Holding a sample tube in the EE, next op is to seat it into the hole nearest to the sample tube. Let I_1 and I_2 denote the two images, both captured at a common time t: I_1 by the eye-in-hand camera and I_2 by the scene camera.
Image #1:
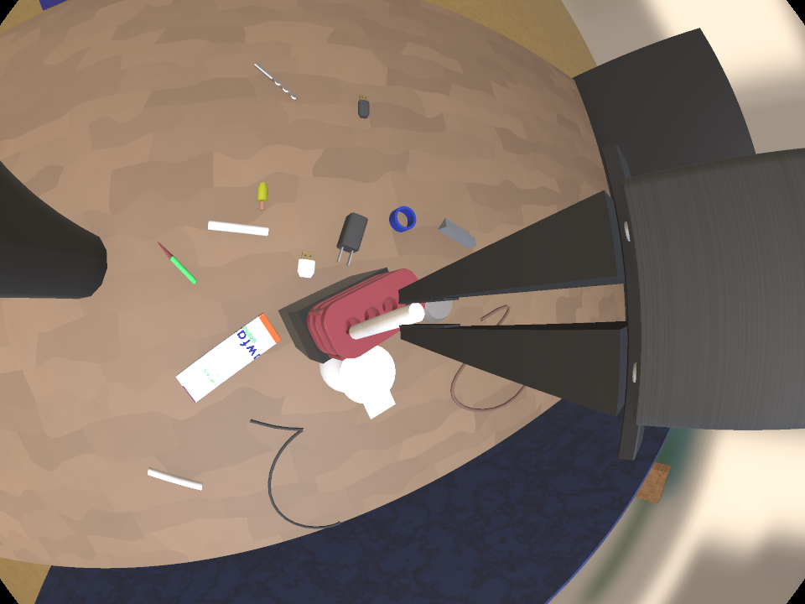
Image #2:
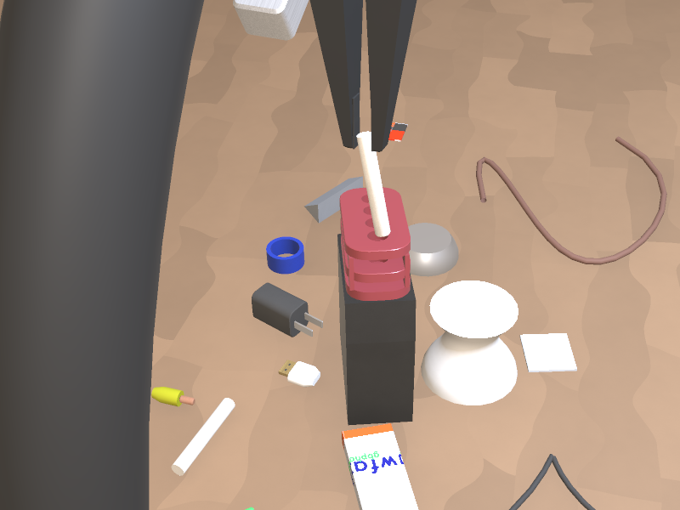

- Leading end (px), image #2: [383, 233]
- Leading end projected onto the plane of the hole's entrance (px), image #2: [383, 236]
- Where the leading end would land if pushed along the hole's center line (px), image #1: [353, 332]

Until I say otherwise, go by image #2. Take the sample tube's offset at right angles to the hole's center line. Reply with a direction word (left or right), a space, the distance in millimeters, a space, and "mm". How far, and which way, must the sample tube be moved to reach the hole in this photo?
left 3.5 mm

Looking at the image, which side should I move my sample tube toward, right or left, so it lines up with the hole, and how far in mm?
Left, 3.5 mm
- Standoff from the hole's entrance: 2.0 mm
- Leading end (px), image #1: [355, 332]

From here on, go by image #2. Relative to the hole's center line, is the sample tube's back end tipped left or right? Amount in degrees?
Left, 9.2°

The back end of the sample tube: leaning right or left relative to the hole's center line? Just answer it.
Left
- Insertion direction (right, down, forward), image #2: [0.03, 0.86, 0.51]
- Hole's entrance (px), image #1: [353, 327]
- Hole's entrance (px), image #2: [377, 235]

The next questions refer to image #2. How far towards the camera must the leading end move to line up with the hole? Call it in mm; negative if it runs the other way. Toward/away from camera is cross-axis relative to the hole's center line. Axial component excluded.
-1.1
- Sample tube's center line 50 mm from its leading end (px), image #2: [369, 163]
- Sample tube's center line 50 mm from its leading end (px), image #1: [395, 319]

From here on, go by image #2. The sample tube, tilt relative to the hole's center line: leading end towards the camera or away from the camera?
Towards

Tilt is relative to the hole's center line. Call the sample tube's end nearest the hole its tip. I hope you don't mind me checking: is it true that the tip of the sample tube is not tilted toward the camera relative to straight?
No
